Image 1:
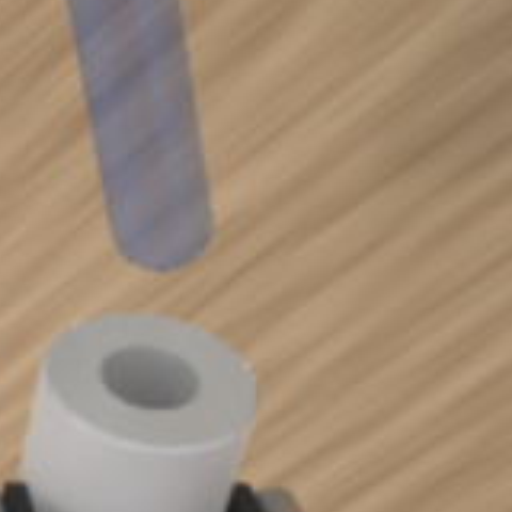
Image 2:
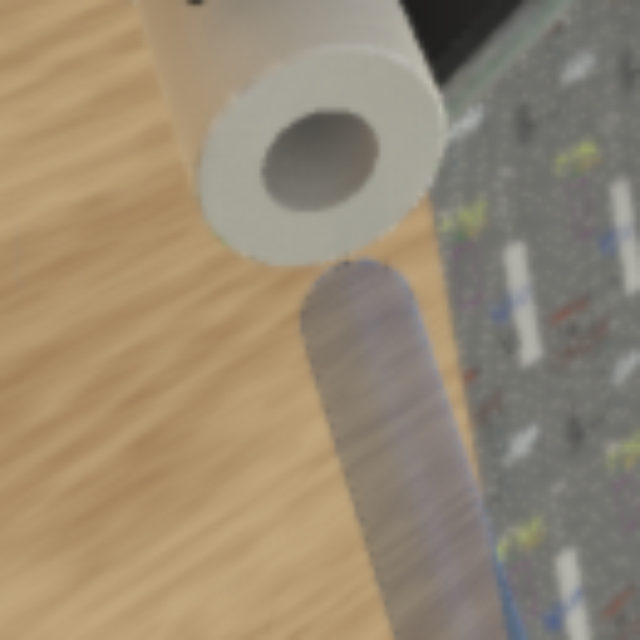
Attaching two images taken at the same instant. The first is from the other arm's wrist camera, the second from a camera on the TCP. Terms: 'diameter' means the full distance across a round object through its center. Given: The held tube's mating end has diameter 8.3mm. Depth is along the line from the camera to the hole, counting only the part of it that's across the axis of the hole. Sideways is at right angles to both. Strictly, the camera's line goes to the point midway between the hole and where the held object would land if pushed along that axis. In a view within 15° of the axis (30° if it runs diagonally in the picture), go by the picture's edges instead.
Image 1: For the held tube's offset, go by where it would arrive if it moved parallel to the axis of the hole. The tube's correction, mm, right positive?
0.9 mm
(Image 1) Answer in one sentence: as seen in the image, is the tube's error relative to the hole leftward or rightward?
Its error is leftward.
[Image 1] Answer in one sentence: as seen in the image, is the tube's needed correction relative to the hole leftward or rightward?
Its needed correction is rightward.
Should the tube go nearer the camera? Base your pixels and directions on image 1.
Yes
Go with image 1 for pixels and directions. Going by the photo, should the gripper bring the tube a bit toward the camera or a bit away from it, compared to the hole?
A bit toward the camera, 1.3 mm.
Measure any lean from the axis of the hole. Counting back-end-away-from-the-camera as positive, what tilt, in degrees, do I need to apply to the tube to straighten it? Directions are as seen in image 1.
-6 degrees
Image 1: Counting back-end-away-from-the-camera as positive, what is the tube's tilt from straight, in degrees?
6 degrees
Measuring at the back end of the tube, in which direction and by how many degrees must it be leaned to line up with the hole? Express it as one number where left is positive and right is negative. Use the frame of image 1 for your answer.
-20°
